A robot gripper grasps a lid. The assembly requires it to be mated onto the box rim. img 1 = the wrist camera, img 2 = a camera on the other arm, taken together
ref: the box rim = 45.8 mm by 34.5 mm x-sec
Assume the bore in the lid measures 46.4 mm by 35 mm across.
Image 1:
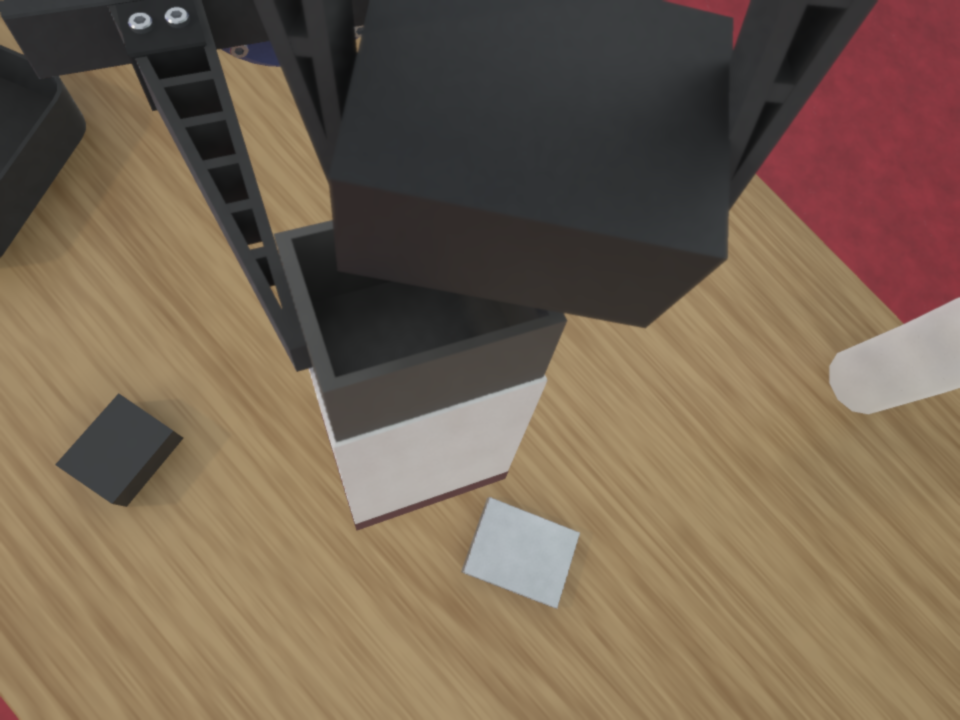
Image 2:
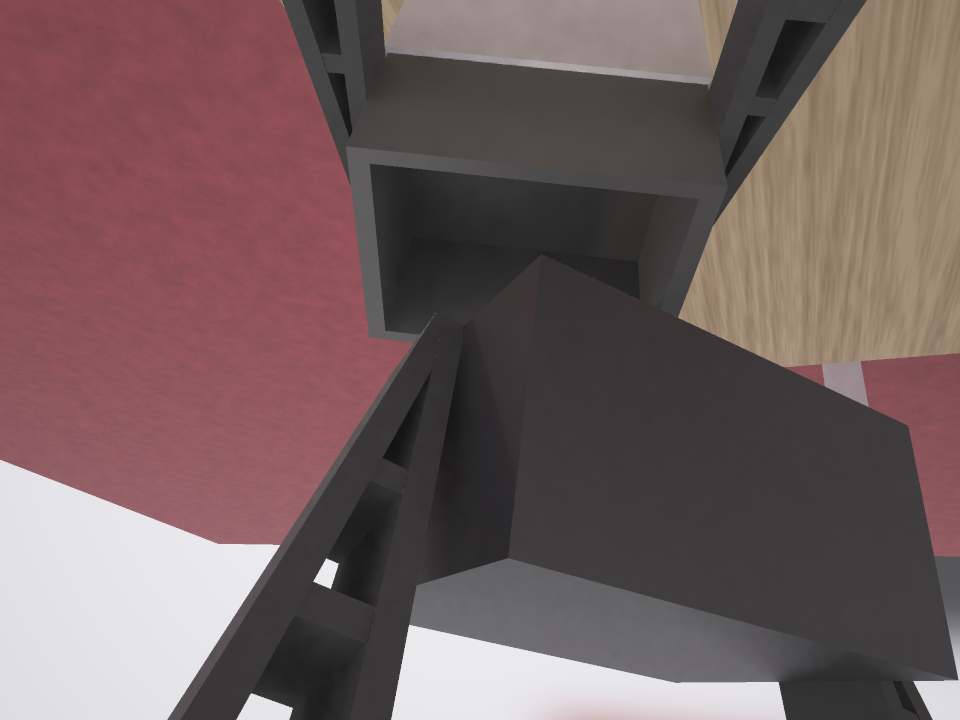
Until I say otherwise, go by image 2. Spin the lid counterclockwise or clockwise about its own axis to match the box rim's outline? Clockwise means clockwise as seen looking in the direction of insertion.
Counterclockwise
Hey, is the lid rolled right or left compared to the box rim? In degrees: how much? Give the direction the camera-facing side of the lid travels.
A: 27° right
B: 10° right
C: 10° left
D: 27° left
A
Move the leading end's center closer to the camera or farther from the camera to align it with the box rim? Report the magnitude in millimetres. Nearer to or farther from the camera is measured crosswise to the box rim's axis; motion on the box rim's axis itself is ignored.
Closer, 4 mm
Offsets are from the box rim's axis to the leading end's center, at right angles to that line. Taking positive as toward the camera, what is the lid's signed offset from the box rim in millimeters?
-4 mm
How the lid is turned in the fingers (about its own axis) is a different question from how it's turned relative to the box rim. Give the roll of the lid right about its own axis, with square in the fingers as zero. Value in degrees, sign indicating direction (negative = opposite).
1
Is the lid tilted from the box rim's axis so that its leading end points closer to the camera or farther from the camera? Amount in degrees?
Closer, 11°
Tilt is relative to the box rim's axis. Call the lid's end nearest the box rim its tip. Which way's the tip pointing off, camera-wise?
Toward the camera.
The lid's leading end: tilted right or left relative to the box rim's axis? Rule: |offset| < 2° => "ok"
ok
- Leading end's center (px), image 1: x=509, y=196
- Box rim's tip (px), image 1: x=419, y=276
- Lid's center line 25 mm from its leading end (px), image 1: x=547, y=97
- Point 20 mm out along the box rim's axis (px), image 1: x=421, y=206
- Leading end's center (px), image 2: x=626, y=409
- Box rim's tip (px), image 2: x=521, y=273
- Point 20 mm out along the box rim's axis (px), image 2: x=508, y=385
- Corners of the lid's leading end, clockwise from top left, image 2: x=384, y=398, x=541, y=251, x=907, y=423, x=673, y=497
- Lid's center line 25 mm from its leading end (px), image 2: x=620, y=627
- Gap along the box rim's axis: 20 mm
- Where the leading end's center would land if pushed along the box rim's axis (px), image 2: x=623, y=295
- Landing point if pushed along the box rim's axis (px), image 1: x=495, y=265
